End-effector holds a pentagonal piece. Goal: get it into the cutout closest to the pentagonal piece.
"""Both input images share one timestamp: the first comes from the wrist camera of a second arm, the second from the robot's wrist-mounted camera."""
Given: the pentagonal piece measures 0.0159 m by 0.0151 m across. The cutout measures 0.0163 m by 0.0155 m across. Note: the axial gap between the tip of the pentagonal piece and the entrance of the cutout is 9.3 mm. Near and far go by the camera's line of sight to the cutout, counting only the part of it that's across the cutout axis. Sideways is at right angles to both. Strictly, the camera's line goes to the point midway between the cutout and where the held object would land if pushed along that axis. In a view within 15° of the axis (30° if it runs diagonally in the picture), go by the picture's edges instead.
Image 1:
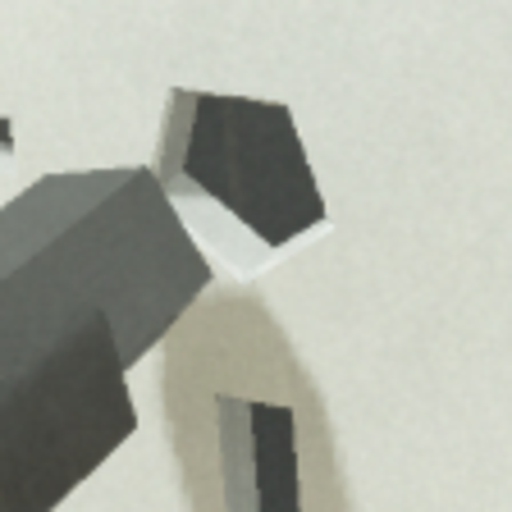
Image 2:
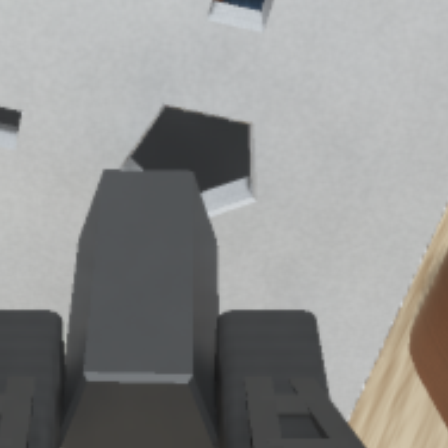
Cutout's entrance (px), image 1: [234, 180]
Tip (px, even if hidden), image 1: [124, 247]
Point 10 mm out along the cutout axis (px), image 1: [171, 234]
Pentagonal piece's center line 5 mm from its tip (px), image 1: [89, 276]
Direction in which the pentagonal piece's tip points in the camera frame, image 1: [0.44, -0.27, 0.86]
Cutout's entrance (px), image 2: [192, 167]
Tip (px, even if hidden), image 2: [148, 218]
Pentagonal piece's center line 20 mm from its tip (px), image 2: [142, 330]
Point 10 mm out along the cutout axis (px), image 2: [193, 214]
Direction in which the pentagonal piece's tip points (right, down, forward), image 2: [0.03, -0.64, 0.77]
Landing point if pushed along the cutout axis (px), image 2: [149, 174]
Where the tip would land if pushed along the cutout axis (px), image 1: [184, 197]

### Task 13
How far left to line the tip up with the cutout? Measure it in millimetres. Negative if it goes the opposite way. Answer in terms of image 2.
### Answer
-5.2

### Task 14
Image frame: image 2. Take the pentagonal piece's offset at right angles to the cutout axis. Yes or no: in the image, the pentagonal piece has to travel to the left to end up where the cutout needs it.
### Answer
No

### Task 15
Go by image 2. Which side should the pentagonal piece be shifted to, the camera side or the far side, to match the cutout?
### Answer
The camera side, 1.0 mm.

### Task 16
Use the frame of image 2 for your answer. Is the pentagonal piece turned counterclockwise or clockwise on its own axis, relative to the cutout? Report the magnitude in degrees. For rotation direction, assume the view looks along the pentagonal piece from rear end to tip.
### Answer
13° counterclockwise

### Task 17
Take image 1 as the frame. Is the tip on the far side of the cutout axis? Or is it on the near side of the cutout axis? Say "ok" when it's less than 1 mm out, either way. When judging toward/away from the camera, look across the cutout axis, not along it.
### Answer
Far side

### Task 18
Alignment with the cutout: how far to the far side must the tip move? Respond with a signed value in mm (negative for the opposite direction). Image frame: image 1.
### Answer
-5.0
